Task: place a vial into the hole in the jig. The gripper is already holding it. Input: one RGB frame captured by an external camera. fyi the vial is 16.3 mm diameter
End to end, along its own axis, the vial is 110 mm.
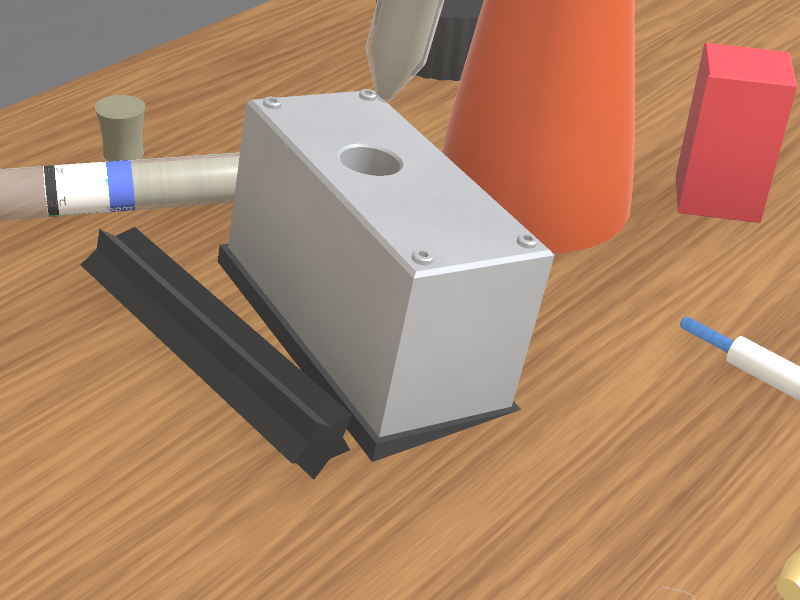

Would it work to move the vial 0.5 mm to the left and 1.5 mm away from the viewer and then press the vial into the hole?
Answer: No. Swing the vial's back end 4 deg to the left and 11 deg away from the viewer, pivoting on its leading end. Then make that move, and slide it straight in.

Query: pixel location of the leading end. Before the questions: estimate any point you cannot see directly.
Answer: [383, 97]

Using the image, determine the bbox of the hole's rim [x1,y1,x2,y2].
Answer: [340, 144, 400, 174]

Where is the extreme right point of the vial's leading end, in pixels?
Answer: [391, 99]

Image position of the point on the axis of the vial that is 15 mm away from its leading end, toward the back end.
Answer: [396, 51]

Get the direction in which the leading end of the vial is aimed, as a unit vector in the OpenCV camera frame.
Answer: [-0.22, 0.69, 0.69]

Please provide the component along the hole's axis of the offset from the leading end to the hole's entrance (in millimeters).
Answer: 19.5

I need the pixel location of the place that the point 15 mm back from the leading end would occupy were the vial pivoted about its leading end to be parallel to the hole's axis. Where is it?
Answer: [393, 45]

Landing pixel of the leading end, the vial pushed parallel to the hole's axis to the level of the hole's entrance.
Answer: [371, 162]

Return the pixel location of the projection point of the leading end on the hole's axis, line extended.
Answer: [382, 95]
